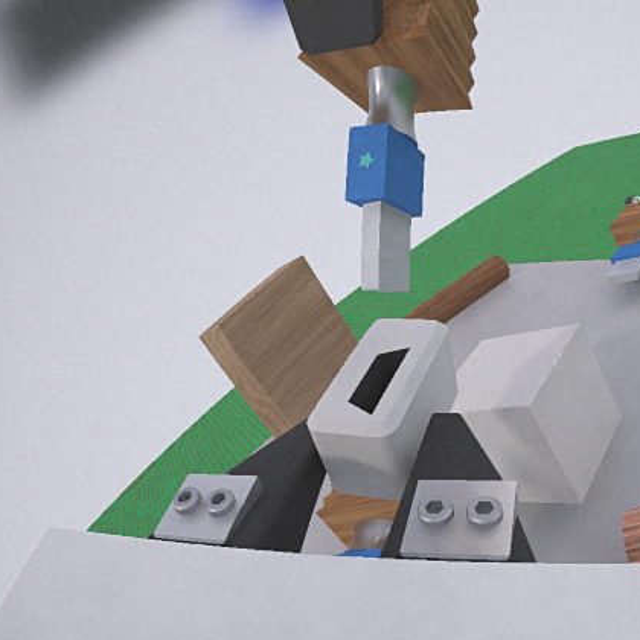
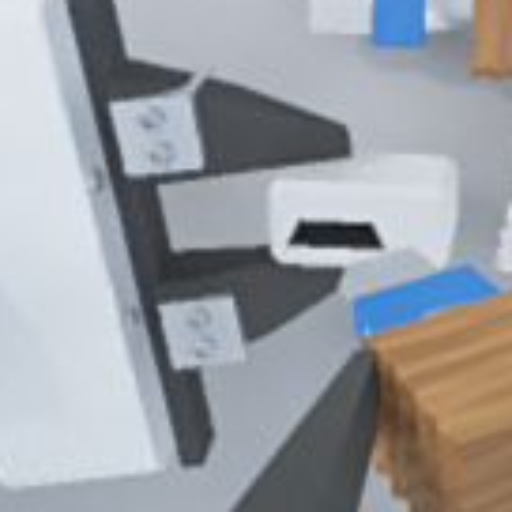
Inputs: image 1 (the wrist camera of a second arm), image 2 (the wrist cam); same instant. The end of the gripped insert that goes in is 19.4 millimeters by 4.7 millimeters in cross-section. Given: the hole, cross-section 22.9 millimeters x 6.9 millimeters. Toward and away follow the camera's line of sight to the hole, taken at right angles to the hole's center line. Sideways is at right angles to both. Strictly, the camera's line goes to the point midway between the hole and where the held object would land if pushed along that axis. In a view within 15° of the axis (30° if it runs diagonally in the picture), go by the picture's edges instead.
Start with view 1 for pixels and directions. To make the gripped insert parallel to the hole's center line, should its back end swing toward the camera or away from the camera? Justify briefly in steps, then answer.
If it were straight, the gripped insert would be seen about 63° from end-on
It's seen about 92° from end-on
Its back end leans 92 - 63 = 29° away from the camera, so its tip points toward the camera
So: toward
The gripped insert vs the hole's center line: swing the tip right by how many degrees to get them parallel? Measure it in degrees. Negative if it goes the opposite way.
+13
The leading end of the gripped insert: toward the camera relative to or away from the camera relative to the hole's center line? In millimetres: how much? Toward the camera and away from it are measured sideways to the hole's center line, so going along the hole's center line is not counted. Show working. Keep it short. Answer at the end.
View 1: tip at (384, 290), hole at (377, 377)
View 2: tip at (380, 264), hole at (336, 234)
Let g be the gap along the axis, d the offset away from view 1's camera, and s the offset to the right in view 1
s ≈ 5.8 mm
In view 1 it looks 17.5 mm out along the axis: 0.82 g + 0.58 d - 0.02 s = 17.5
In view 2 it looks 1.9 mm out along the axis: 0.47 g - 0.71 d + 0.52 s = 1.9
Solving: g = 13.9 mm, d = 10.8 mm
So: 10.8 mm away
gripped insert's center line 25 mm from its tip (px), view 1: (388, 176)
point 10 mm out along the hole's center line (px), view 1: (367, 338)
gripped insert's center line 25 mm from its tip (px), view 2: (428, 314)
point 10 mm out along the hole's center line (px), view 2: (326, 255)
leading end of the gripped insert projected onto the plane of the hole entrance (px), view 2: (390, 235)
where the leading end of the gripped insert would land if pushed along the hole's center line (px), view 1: (396, 344)
